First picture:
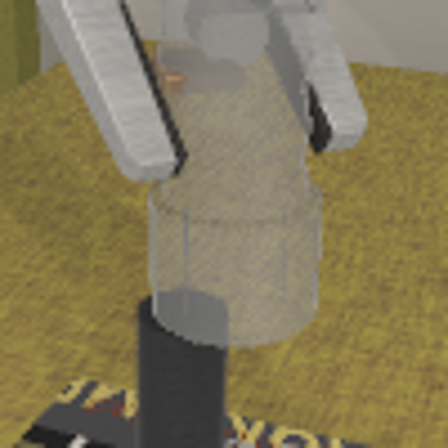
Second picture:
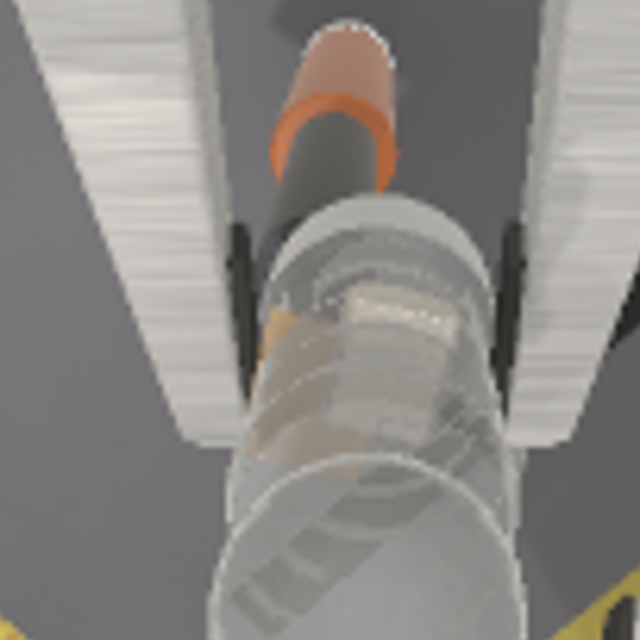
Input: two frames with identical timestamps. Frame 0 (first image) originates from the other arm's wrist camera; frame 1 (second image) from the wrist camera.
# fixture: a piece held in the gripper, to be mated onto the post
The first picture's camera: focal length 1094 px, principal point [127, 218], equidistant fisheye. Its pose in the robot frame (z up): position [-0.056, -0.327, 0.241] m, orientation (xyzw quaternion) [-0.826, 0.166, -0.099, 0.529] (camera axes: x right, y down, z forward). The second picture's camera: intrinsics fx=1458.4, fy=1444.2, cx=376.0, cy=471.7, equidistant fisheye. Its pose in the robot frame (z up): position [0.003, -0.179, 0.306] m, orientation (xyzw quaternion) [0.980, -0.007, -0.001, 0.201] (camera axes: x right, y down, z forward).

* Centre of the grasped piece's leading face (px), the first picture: [234, 307]
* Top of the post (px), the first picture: [182, 311]
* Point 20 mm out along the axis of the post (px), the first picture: [184, 167]
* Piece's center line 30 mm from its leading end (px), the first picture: [234, 82]
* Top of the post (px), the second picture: [314, 275]
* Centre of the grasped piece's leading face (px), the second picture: [379, 301]
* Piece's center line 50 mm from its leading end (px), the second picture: [372, 496]
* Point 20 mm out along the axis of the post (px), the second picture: [304, 338]
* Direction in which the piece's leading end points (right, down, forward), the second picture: [0.01, -0.36, 0.93]
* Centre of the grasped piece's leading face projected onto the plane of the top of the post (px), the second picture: [379, 300]
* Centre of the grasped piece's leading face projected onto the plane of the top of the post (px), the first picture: [234, 310]
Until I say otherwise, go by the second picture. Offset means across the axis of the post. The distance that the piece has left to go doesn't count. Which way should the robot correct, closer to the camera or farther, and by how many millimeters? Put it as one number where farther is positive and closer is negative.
-2.1 mm
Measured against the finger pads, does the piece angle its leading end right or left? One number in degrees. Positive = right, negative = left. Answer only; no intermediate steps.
1
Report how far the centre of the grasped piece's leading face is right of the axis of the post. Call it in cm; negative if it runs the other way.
0.64
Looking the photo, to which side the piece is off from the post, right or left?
Right
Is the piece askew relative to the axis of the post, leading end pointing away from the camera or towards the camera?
Away
